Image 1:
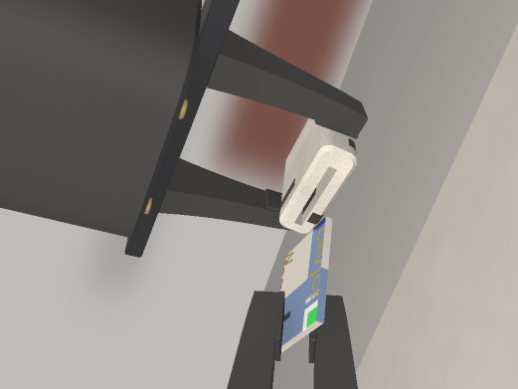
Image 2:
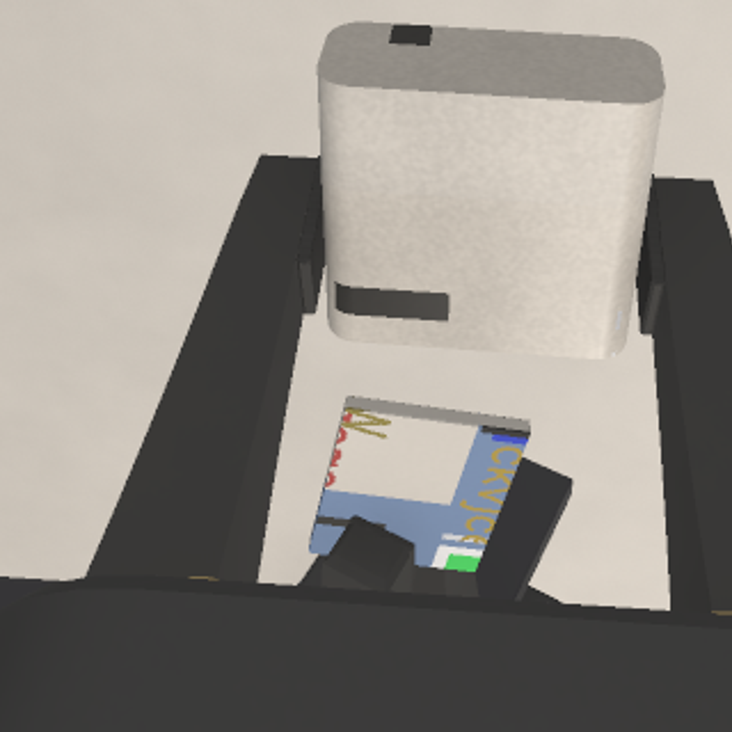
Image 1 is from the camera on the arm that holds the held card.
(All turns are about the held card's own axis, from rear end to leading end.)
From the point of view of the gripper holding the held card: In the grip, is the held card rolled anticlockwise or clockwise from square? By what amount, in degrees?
Clockwise, 27 degrees
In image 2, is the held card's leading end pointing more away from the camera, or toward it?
Toward
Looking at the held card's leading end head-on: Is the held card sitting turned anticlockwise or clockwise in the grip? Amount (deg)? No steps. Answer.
Anticlockwise, 27 degrees
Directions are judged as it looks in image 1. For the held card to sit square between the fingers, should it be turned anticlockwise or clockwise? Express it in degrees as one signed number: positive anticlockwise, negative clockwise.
27
